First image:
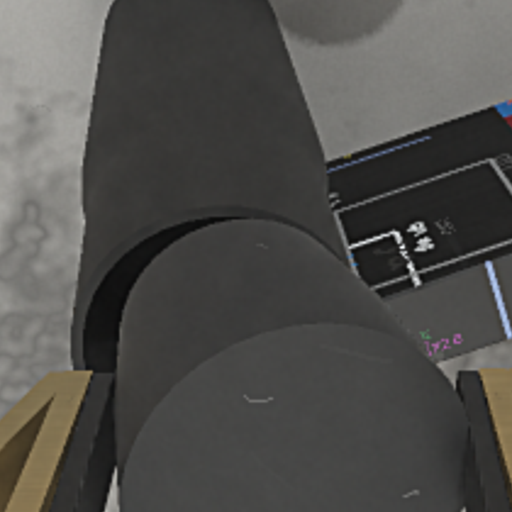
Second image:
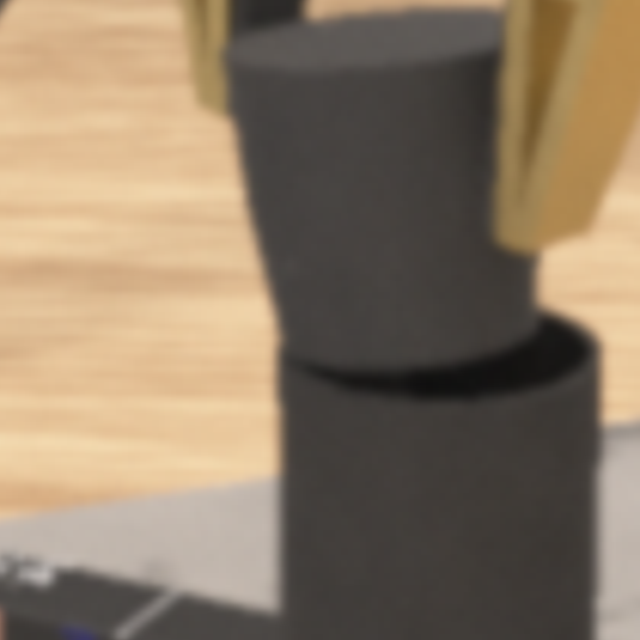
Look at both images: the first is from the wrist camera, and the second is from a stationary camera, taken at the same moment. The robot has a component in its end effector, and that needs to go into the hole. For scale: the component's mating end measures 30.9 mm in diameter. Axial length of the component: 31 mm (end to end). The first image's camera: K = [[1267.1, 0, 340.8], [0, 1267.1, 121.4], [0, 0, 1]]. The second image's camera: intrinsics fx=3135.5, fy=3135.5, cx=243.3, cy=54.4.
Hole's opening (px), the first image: (220, 342)
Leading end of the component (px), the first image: (239, 328)
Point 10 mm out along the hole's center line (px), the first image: (225, 387)
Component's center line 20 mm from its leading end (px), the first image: (277, 422)
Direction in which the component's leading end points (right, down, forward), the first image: [-0.26, -0.31, 0.91]
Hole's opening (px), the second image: (439, 346)
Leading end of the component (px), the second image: (407, 331)
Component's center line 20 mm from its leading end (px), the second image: (390, 141)
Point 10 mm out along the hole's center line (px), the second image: (440, 254)
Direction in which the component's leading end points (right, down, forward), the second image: [0.10, 0.98, 0.17]
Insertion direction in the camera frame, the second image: [0.01, 0.97, 0.26]
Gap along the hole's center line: 1.8 mm
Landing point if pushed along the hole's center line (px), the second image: (407, 347)
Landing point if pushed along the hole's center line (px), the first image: (238, 320)

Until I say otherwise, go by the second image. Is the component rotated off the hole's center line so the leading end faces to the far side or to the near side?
Near side

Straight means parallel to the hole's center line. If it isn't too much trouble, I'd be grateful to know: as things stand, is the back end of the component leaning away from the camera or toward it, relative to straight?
Away

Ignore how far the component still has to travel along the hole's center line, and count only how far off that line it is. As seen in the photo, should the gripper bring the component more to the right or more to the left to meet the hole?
It should bring it more to the right.

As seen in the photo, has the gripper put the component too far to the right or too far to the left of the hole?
It has put it too far to the left.

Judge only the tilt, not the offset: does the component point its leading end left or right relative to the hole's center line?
Right

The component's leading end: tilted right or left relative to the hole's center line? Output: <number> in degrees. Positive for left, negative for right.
-5

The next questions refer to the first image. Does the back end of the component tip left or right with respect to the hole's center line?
Right

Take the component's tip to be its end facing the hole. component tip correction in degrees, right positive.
7
